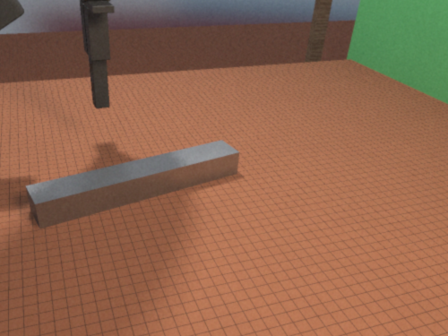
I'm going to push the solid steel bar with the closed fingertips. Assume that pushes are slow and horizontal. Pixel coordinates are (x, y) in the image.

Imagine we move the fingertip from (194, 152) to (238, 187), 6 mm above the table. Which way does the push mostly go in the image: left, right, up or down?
right

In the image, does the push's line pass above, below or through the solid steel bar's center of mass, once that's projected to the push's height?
Above it

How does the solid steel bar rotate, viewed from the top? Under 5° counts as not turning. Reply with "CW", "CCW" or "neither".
CW
